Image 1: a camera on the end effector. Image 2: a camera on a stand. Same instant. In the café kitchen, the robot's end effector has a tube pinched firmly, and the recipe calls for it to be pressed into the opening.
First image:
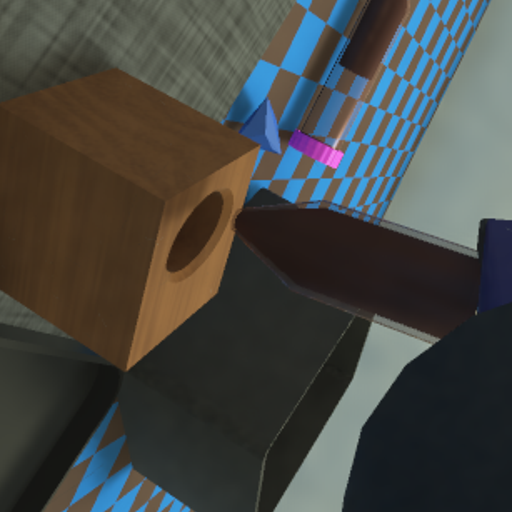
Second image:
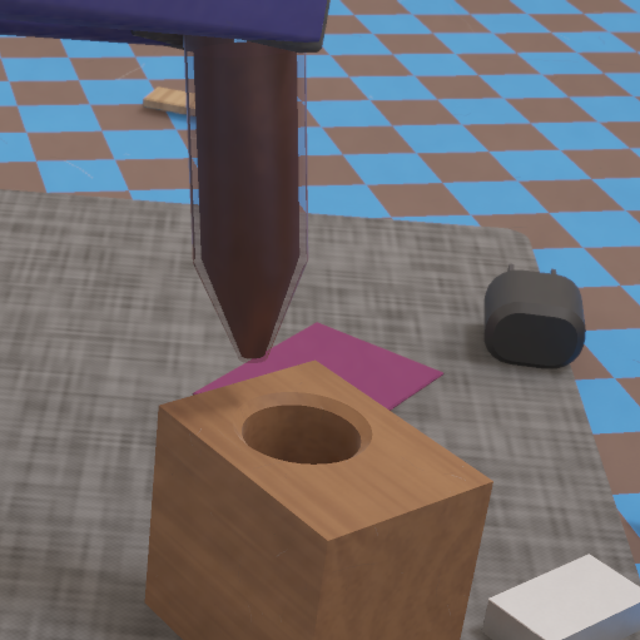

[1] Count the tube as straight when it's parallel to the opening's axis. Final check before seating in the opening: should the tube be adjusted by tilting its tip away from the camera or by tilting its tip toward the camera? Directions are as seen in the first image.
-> It should be adjusted by tilting its tip 7° toward the camera.

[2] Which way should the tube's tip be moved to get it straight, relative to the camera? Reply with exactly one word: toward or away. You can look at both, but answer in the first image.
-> toward

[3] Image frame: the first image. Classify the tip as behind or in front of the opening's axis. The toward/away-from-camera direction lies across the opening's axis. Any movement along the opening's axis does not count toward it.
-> In front

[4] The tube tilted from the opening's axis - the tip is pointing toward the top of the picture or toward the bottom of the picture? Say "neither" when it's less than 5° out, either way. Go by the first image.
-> Down
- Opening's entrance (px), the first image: (201, 235)
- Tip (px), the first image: (237, 219)
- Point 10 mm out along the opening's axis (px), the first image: (232, 253)
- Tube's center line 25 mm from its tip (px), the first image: (326, 251)
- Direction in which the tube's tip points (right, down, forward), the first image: [-0.91, -0.27, 0.30]
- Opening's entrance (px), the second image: (302, 426)
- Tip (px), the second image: (253, 358)
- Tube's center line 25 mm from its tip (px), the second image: (249, 239)
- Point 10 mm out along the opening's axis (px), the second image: (307, 384)
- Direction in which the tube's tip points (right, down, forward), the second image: [0.06, 0.92, 0.40]
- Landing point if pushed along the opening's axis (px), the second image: (248, 402)
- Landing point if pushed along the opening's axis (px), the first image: (203, 200)

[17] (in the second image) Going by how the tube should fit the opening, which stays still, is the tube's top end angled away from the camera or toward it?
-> The top end is angled 9 degrees away from the camera.
